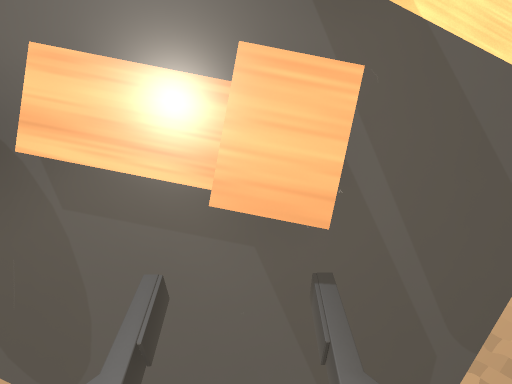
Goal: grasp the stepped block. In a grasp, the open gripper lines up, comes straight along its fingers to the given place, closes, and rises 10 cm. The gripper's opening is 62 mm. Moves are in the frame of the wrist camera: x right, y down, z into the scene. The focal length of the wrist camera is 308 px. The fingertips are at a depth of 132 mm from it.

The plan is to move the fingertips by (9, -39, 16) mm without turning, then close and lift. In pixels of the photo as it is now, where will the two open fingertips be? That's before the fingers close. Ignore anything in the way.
(196, 195) and (324, 193)

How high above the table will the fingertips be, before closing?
30 mm

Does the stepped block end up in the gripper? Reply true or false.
true

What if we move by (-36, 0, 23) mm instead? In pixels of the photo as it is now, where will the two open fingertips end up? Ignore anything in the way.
(108, 272) and (231, 271)

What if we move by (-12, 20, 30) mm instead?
(160, 306) and (277, 304)

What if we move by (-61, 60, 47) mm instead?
(85, 364) and (190, 363)
